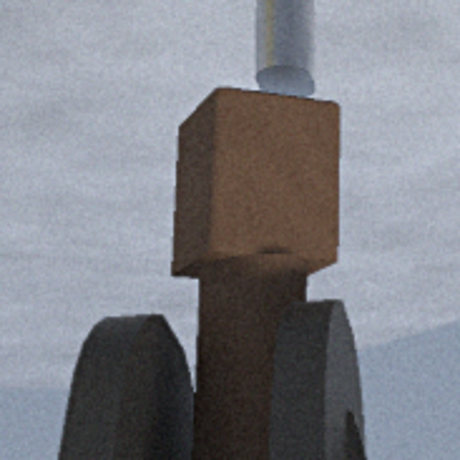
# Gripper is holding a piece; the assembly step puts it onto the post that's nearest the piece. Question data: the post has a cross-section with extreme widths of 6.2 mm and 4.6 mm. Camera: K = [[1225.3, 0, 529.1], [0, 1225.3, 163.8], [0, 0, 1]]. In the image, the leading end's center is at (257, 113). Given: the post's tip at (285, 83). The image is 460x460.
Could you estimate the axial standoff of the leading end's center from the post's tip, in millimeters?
3.9
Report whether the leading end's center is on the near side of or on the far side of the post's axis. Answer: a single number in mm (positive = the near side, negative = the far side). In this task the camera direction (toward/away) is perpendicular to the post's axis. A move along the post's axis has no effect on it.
2.1
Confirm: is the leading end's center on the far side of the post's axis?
No
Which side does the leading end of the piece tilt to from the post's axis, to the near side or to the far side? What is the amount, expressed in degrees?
10° to the near side
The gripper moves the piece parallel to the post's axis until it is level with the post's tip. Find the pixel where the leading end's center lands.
(258, 70)
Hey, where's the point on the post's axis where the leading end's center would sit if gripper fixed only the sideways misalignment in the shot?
(285, 125)
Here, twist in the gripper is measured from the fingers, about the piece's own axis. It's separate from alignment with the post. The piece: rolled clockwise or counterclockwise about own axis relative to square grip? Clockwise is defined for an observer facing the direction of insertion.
Clockwise
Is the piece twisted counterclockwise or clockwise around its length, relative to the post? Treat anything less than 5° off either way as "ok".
Clockwise
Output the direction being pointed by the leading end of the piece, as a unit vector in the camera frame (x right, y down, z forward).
[-0.03, -0.97, 0.26]
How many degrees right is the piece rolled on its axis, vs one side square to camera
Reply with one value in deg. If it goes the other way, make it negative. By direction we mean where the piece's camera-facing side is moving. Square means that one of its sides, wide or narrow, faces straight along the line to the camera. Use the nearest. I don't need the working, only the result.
17
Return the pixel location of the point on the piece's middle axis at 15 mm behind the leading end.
(251, 301)
